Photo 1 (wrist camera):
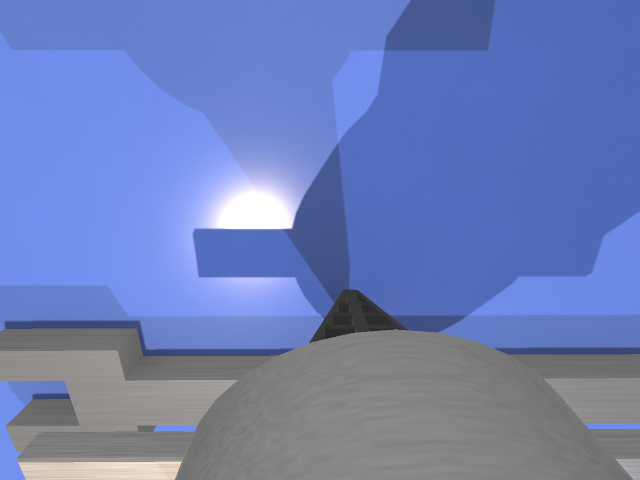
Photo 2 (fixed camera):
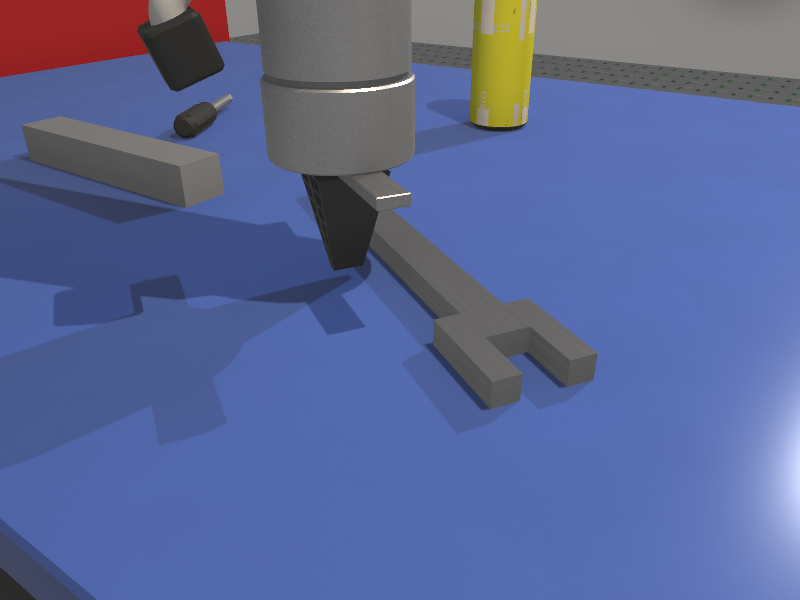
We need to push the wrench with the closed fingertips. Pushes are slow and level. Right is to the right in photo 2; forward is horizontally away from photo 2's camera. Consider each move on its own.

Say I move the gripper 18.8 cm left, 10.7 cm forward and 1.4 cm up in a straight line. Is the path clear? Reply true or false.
true

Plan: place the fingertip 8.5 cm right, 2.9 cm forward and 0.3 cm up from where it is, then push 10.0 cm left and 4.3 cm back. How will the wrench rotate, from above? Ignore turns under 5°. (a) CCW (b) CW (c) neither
a

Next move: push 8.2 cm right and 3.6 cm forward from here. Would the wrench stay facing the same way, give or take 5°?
No.

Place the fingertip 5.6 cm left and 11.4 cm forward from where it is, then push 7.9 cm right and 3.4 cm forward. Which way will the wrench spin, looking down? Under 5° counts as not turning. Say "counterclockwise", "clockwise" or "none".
clockwise

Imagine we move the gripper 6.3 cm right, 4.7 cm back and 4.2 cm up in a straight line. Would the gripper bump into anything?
No.

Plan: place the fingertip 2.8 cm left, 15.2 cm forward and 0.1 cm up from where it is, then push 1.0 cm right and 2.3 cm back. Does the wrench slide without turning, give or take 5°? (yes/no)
yes

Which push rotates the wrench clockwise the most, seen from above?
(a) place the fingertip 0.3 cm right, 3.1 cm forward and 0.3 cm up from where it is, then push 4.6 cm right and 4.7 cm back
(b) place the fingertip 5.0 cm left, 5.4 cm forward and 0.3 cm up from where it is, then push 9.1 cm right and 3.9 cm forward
(b)

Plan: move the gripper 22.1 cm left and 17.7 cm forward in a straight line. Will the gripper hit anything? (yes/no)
yes

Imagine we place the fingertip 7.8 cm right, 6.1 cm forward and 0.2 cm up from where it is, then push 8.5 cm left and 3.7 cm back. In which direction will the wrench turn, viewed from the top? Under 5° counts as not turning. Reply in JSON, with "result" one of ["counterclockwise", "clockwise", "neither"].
{"result": "counterclockwise"}

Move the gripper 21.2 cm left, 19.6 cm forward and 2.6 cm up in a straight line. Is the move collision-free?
No.

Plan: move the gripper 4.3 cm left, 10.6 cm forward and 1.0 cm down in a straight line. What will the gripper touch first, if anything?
The table

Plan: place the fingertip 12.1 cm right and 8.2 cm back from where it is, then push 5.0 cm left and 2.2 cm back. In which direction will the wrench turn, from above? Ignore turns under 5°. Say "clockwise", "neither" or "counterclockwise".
clockwise

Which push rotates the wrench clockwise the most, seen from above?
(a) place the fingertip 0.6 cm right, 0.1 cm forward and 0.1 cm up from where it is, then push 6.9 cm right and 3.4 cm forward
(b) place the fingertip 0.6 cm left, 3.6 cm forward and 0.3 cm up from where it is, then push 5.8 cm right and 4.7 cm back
(a)
